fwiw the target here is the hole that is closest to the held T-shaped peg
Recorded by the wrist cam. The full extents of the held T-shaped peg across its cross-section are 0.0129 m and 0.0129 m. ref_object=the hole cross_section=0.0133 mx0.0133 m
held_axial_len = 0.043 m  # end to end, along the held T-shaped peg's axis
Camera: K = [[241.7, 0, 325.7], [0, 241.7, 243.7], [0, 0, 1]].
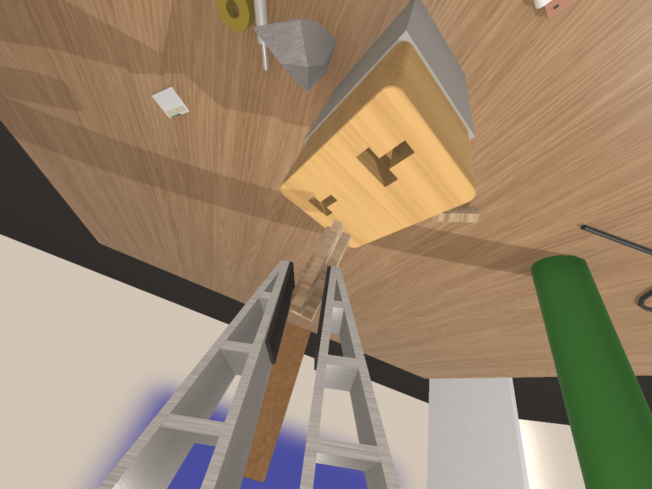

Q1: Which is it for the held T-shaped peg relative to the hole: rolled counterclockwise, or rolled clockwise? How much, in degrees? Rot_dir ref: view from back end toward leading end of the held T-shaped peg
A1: counterclockwise, 40°
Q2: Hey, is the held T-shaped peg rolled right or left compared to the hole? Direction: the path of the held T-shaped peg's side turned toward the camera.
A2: left
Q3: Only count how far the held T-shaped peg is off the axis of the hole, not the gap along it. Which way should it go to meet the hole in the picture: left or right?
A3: Left
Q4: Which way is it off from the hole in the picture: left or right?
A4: Right
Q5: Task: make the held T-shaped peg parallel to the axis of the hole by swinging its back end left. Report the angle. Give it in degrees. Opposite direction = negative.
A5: -7
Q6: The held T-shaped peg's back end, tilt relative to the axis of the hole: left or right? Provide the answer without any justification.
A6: left
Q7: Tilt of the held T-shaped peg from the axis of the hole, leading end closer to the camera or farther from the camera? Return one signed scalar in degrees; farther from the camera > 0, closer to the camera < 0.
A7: -13
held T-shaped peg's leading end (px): [338, 228]
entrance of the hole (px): [325, 203]
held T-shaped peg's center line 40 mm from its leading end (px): [300, 305]
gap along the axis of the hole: 13 mm
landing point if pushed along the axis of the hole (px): [344, 209]
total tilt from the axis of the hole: 15°
